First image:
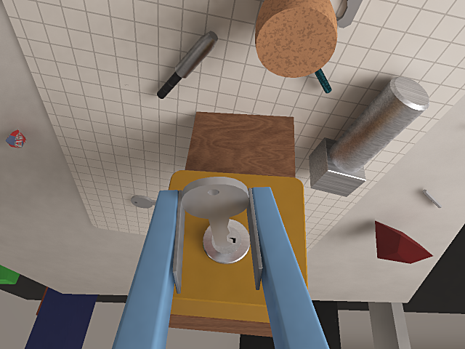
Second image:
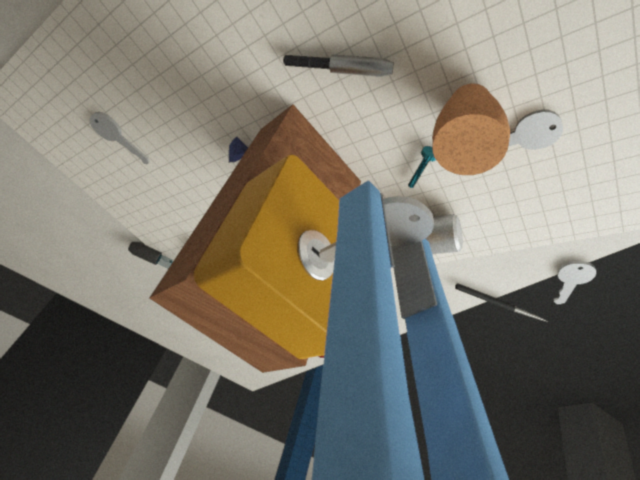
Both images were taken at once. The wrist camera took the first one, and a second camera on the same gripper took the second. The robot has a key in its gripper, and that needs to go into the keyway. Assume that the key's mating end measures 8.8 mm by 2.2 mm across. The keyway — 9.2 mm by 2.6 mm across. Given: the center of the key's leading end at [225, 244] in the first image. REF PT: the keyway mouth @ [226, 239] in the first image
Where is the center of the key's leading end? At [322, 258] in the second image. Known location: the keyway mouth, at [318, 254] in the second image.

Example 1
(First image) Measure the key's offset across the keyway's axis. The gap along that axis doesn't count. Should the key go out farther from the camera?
Yes
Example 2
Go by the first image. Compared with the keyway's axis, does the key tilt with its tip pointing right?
yes
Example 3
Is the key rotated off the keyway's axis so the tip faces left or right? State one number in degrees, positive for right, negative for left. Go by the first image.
3
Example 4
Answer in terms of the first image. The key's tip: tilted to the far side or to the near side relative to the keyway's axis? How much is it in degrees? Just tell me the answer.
1° to the near side
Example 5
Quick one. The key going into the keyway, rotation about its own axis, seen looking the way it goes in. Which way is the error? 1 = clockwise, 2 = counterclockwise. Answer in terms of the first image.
2
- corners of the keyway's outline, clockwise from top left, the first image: [217, 236], [235, 238], [235, 242], [216, 241]
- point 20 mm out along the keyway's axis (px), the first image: [225, 221]
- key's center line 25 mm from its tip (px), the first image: [220, 220]
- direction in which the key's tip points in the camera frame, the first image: [0.07, 0.57, 0.82]
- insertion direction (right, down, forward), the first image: [0.01, 0.56, 0.83]
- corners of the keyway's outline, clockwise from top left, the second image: [312, 245], [325, 257], [324, 262], [311, 249]
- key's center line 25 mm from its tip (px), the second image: [363, 238]
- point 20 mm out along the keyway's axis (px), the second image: [351, 240]
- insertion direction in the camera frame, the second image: [-0.72, 0.31, 0.62]
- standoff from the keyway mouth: 4.3 mm
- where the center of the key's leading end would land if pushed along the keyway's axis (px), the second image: [315, 261]
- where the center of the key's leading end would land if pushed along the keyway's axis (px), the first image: [225, 248]
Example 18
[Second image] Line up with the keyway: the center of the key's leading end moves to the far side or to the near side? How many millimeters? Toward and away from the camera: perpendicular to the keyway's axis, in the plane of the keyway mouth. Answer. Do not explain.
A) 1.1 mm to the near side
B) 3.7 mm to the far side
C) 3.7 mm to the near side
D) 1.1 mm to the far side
B
